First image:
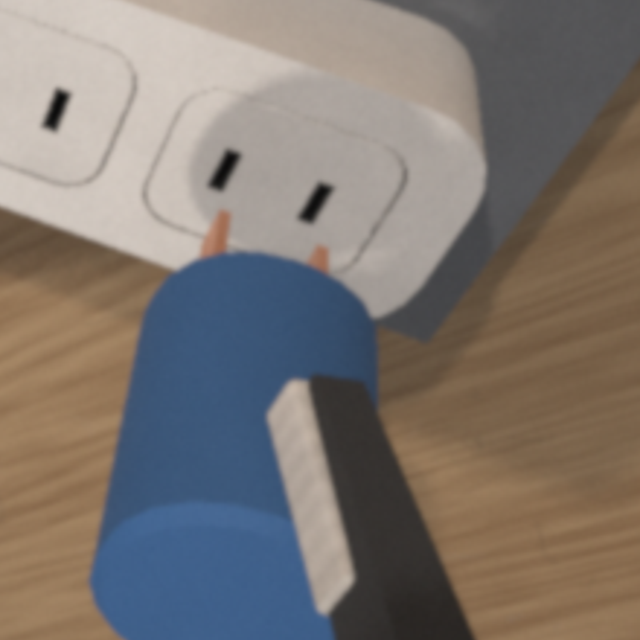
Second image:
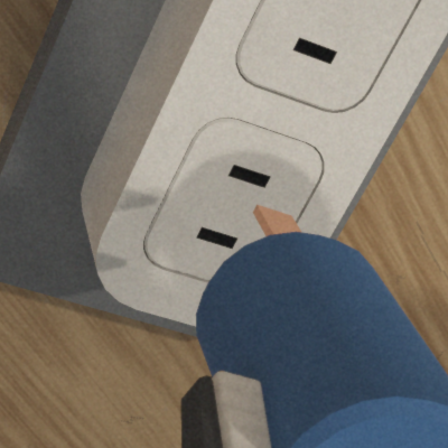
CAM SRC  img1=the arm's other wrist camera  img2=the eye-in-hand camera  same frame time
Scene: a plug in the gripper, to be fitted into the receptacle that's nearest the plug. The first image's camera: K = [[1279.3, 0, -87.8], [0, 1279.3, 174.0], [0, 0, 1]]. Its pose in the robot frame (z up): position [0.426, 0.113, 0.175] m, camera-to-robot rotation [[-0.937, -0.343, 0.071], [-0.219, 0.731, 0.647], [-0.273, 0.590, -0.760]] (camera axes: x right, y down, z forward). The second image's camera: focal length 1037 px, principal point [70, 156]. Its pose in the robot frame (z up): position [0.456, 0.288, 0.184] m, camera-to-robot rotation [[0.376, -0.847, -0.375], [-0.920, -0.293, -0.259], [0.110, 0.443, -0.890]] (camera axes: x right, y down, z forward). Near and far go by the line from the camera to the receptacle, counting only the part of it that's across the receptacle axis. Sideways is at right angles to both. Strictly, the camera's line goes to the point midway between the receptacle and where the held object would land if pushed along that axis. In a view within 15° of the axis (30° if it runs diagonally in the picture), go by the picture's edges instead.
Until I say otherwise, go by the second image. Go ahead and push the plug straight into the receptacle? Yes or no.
Yes. It's lined up and straight, so slide it straight in.
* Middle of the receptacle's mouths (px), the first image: [269, 186]
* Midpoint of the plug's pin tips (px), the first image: [264, 244]
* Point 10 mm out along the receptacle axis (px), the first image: [265, 233]
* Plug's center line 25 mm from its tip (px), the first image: [250, 385]
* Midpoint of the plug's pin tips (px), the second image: [253, 245]
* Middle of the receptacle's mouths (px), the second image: [233, 207]
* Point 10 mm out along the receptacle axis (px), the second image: [248, 237]
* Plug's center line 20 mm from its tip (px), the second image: [291, 318]
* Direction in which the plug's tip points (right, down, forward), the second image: [-0.12, -0.44, 0.89]
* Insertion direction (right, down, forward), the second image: [-0.11, -0.44, 0.89]
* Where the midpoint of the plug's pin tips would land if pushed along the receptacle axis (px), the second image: [234, 207]
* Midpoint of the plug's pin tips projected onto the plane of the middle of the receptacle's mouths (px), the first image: [270, 185]
